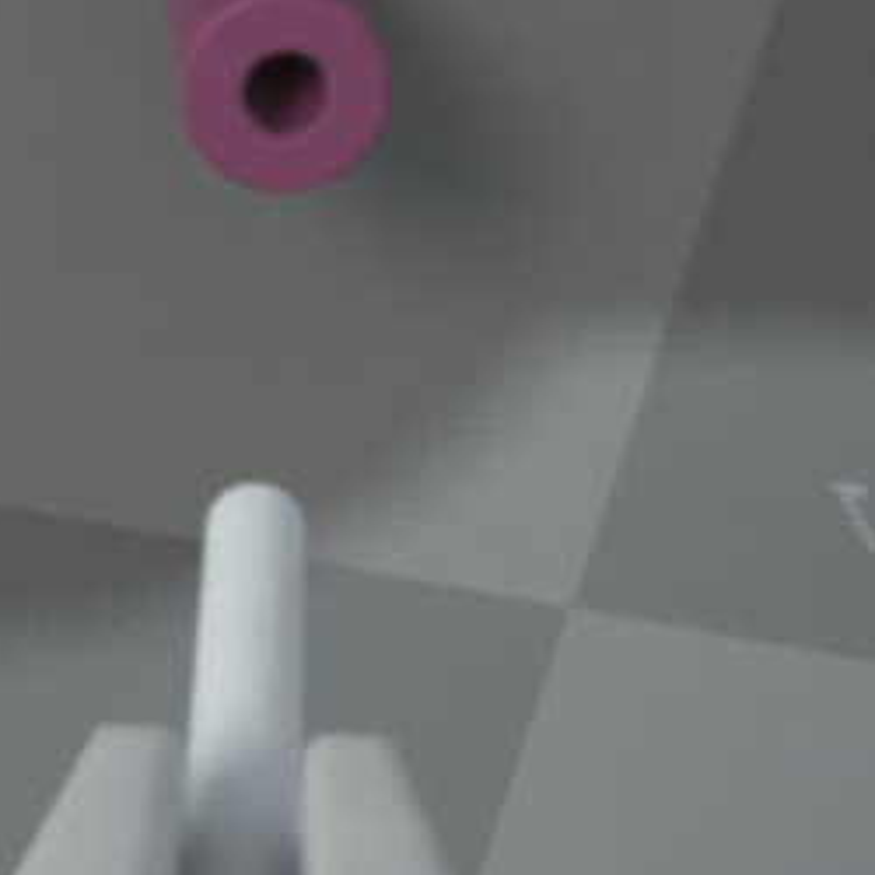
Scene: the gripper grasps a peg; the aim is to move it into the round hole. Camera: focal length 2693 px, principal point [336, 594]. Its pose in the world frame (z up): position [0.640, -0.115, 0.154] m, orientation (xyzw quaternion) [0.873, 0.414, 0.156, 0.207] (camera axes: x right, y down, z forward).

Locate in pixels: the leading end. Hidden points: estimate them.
[256, 521]
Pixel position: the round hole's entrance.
[287, 95]
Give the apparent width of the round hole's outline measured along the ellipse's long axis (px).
87
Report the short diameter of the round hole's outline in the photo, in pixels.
83
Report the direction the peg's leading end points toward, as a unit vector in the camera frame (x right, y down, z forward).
[-0.01, -0.47, 0.88]
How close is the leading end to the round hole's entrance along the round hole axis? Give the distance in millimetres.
30.6 mm
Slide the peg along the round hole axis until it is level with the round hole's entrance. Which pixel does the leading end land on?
[213, 259]
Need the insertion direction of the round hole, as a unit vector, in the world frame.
[0.00, 0.00, -1.00]
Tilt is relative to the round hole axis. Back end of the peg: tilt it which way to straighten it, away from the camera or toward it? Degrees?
Away from the camera, 2°
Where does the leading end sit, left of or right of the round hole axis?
Left
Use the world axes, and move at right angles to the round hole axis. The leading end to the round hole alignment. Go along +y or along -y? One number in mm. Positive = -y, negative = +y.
-8.8
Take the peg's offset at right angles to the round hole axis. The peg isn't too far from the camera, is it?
Yes, it is.
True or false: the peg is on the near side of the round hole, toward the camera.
False
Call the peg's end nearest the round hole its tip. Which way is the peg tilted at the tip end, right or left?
Right
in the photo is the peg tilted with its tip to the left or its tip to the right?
right
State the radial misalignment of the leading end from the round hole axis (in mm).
10.0
